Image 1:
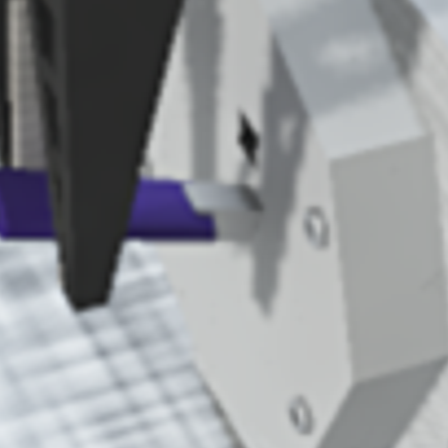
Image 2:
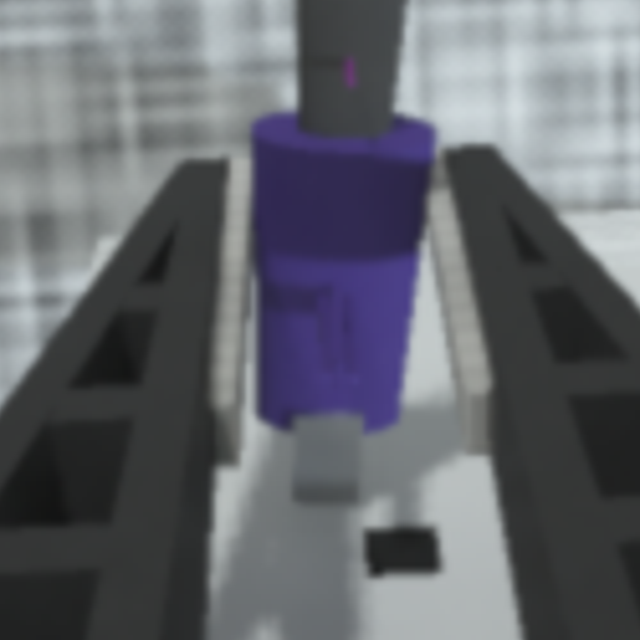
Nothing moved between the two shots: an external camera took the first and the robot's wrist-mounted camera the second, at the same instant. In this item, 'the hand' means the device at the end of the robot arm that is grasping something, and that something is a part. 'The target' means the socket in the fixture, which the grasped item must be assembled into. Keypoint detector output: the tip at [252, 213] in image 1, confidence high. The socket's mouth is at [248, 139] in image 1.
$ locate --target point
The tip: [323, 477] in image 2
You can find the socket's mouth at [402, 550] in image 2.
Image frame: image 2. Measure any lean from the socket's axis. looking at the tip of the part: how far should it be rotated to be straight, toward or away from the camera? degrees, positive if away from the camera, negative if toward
-16°
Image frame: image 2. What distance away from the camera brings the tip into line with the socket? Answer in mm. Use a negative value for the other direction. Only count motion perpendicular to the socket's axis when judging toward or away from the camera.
-7.7
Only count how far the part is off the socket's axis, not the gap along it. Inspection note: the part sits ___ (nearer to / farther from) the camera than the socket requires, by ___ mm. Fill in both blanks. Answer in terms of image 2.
Farther from, 7.7 mm
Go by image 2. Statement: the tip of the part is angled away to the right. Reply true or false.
false
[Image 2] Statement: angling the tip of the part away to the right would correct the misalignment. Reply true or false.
true
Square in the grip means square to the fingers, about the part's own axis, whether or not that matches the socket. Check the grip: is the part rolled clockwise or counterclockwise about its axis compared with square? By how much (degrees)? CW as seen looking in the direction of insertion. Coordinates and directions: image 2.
clockwise, 1°
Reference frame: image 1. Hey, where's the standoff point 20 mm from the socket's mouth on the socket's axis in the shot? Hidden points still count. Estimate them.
[115, 172]
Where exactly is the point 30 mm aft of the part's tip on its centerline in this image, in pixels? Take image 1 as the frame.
[52, 205]
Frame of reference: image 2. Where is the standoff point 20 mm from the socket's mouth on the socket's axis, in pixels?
[391, 333]
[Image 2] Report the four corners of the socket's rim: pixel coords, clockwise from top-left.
[364, 528], [435, 524], [441, 573], [367, 576]
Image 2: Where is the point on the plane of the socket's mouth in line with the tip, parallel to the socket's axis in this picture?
[324, 496]
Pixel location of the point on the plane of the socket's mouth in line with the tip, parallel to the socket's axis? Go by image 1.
[264, 210]
